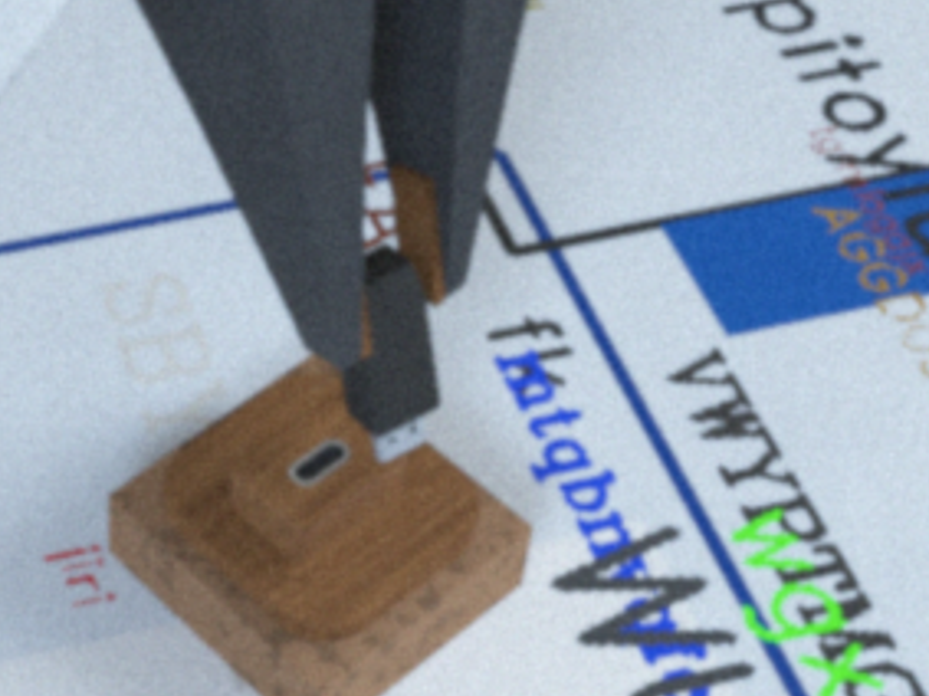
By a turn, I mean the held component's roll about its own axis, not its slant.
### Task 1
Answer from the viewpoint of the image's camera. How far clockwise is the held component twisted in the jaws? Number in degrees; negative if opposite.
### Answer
11
